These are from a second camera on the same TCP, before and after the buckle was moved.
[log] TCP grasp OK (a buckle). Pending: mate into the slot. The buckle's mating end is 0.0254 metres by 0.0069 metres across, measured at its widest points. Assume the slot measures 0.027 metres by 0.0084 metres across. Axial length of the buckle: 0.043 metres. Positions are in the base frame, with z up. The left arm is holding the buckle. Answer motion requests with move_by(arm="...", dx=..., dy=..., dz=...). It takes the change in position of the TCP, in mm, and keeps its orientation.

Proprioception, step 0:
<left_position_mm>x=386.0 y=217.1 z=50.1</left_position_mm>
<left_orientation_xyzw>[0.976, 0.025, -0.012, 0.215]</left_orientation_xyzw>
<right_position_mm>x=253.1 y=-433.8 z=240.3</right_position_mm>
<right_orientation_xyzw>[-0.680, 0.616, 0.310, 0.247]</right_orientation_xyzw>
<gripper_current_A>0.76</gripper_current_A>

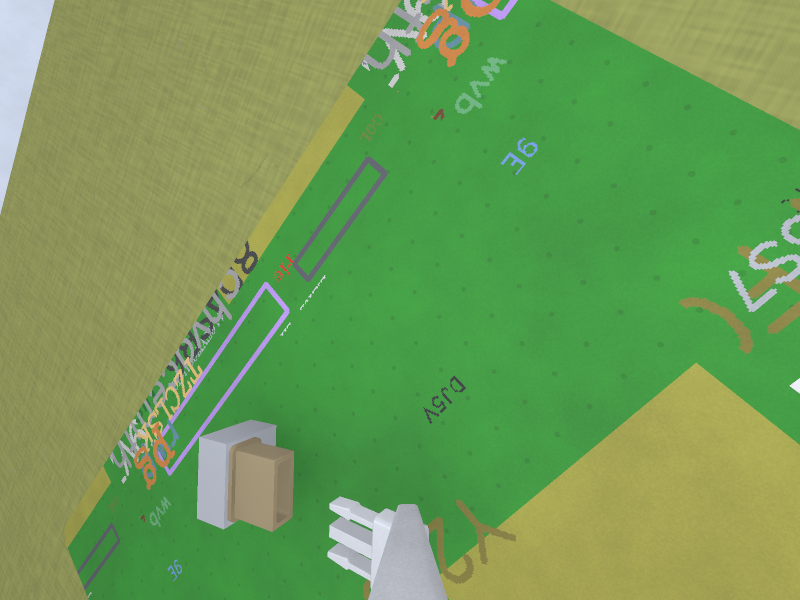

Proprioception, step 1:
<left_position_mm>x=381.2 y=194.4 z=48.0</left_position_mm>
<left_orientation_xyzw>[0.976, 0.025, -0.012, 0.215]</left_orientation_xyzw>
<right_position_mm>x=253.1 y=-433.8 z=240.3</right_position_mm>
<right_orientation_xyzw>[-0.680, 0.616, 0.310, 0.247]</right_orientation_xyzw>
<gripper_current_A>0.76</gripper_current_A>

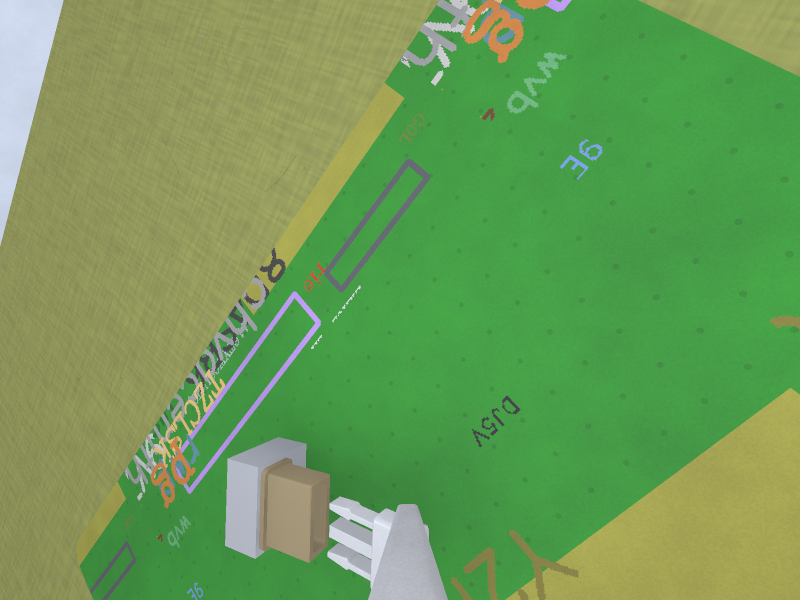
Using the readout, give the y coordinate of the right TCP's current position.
-433.8 mm
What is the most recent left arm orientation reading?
[0.976, 0.025, -0.012, 0.215]
